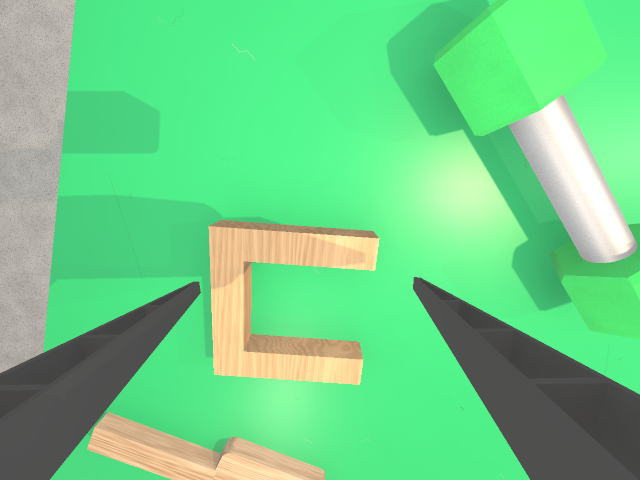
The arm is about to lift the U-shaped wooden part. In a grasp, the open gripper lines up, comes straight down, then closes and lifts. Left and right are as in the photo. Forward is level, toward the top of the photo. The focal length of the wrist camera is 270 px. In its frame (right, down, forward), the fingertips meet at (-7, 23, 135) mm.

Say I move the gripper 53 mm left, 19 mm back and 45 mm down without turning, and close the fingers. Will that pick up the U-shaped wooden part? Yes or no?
Yes

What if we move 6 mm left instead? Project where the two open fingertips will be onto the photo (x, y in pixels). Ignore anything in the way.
(188, 286) and (402, 282)

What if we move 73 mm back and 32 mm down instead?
(232, 365) and (388, 363)

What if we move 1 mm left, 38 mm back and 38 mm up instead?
(168, 413) and (434, 410)

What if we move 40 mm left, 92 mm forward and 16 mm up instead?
(41, 71) and (337, 61)

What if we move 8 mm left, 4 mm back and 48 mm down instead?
(219, 262) and (377, 259)

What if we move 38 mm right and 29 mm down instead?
(283, 266) and (461, 263)
